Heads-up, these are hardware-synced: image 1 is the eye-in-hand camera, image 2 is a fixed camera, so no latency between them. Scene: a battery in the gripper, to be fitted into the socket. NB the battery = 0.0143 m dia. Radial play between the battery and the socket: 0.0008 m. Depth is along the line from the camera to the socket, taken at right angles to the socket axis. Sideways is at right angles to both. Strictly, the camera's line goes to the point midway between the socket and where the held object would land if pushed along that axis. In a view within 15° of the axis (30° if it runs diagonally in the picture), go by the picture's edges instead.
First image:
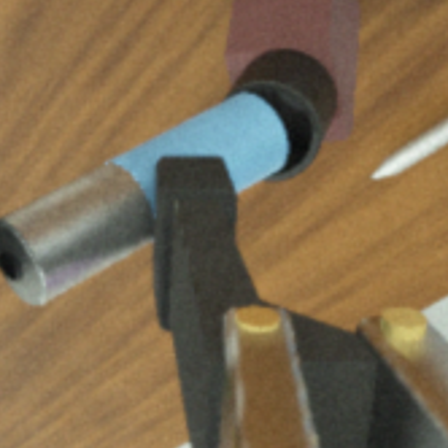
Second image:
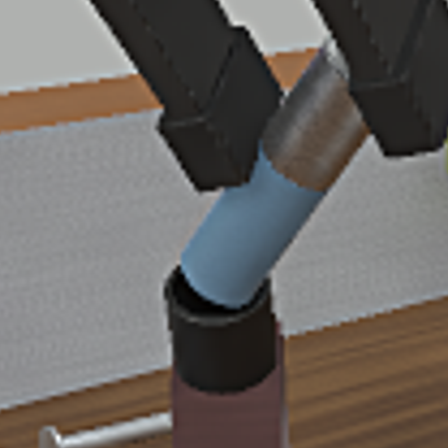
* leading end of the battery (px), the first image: (257, 132)
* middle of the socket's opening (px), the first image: (266, 133)
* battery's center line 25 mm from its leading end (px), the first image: (143, 193)
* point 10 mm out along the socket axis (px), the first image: (253, 157)
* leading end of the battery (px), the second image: (216, 275)
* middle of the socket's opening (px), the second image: (217, 285)
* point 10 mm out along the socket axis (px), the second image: (211, 240)
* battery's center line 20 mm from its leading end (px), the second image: (272, 194)
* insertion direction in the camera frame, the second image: [0.09, 0.67, 0.74]
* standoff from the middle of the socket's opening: 4 mm
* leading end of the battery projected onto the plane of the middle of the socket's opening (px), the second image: (218, 292)
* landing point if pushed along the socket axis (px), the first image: (262, 123)

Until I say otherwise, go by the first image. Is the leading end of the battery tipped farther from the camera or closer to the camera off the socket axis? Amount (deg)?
22.2° closer

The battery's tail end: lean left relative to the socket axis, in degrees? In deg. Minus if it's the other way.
+25.3

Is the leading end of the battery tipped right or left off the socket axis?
right

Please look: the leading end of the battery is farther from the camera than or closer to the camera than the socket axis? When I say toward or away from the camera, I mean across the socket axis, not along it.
closer

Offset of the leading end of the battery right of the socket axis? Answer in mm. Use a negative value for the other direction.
-1

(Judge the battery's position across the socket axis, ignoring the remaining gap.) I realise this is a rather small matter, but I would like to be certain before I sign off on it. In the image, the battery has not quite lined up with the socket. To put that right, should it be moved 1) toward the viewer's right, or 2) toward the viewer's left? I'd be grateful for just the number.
1

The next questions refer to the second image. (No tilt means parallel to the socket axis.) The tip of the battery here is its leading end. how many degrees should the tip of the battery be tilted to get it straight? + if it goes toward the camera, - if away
+5.0°

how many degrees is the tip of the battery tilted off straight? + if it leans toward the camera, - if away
-5.0°

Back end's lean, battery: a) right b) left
a

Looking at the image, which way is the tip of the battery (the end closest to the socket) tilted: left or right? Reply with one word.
left
